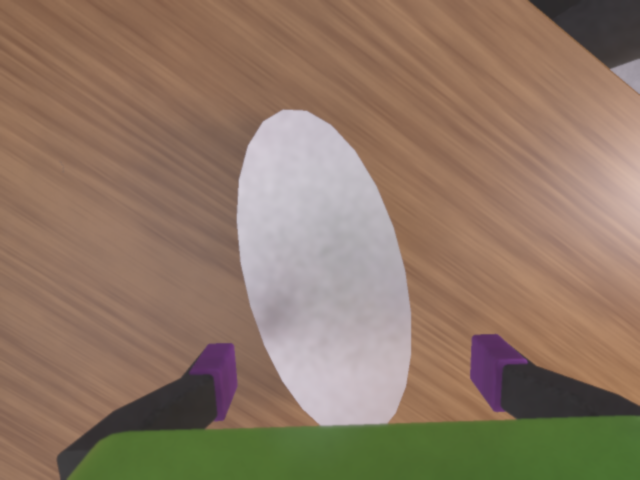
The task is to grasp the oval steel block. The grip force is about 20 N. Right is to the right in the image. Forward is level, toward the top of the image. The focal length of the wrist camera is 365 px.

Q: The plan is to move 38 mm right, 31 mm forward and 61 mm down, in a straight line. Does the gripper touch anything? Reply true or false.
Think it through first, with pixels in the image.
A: Path of the gripper's tip: (352, 361) to (412, 252)
Height above the table: 69 mm to 7 mm
After 35 mm, a finger hits the oval steel block at (263, 324).
Answer: true
